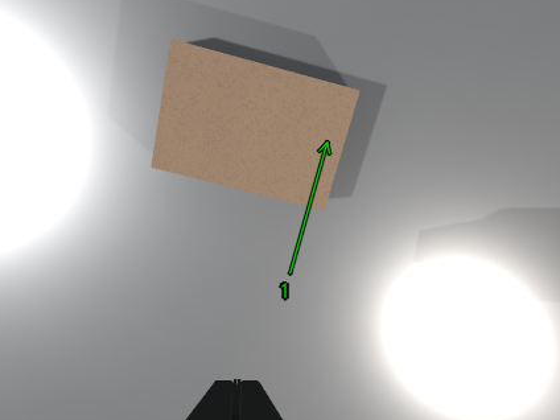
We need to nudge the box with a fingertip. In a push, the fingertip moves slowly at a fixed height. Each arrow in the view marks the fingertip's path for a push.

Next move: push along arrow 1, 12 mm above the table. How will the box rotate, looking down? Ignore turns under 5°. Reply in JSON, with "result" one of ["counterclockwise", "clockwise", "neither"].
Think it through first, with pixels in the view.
The push goes from (290, 273) to (327, 142).
In the view, it goes mostly up.
The center of mass is at (252, 128).
The push's line passes right of the center of mass.
Pushing up, right of the center of mass, turns it counterclockwise.
Answer: {"result": "counterclockwise"}
